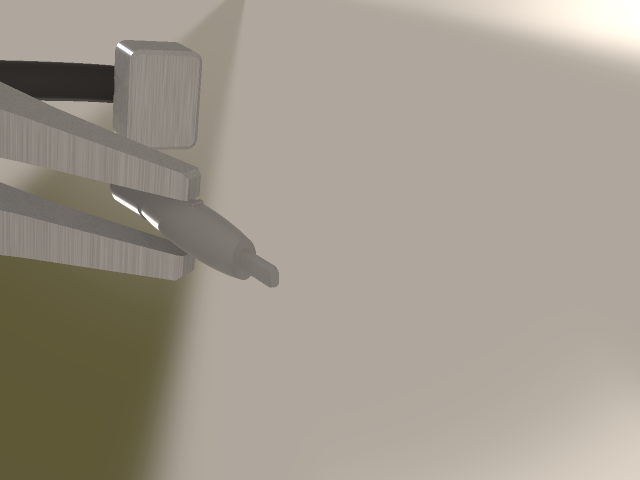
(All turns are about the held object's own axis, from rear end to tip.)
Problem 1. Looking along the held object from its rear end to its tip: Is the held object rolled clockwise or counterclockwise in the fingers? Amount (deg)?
clockwise, 10.0 degrees

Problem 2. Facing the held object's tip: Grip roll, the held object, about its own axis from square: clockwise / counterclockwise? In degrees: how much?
counterclockwise, 10.0 degrees
